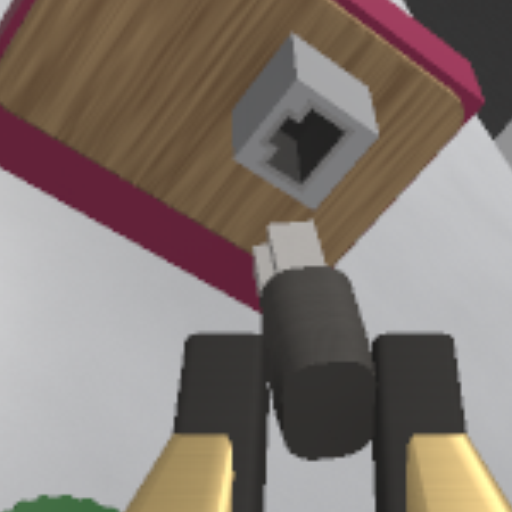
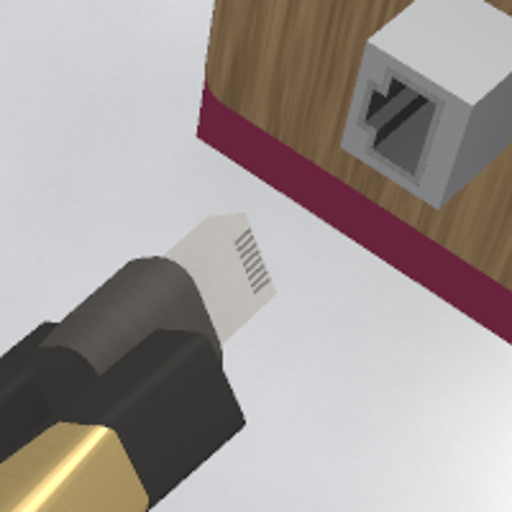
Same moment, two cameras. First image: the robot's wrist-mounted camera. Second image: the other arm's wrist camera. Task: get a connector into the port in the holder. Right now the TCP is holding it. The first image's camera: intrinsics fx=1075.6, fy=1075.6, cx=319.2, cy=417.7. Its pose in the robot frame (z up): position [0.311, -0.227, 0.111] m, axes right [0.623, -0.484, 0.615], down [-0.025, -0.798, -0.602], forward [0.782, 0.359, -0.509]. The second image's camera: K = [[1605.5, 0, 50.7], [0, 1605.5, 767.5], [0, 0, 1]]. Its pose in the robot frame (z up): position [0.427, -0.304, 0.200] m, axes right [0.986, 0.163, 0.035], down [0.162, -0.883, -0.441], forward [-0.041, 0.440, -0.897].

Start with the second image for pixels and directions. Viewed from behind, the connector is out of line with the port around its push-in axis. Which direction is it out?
Counterclockwise
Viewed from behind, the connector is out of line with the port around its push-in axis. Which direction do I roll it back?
Clockwise
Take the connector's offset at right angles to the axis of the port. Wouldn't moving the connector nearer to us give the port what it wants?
Yes
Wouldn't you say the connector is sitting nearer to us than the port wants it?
No
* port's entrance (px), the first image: (306, 147)
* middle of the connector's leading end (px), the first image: (291, 255)
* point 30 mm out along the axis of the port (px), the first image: (318, 250)
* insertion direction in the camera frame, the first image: [-0.07, -0.69, 0.72]
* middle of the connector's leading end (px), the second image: (243, 254)
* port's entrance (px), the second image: (403, 127)
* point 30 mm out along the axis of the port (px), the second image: (264, 248)
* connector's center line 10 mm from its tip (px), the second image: (198, 295)
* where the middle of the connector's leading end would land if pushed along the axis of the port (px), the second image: (381, 134)
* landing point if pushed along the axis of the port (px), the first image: (281, 151)
